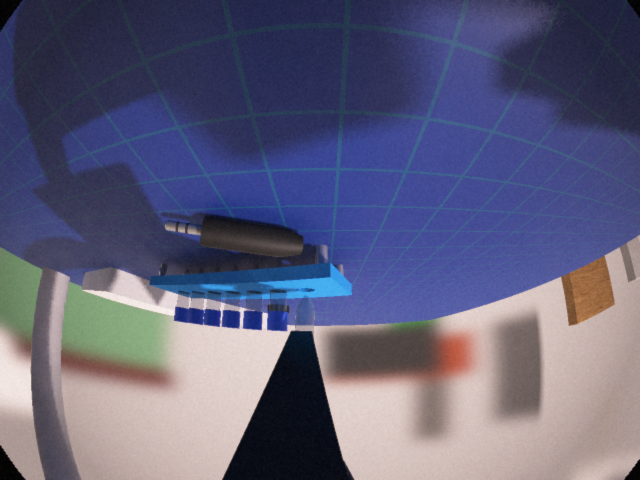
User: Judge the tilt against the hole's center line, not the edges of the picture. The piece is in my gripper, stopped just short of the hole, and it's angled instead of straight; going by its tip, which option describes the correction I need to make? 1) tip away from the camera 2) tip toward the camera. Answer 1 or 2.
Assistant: 2
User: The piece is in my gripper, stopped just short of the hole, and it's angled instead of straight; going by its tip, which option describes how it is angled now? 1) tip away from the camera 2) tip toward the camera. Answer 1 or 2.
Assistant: 1
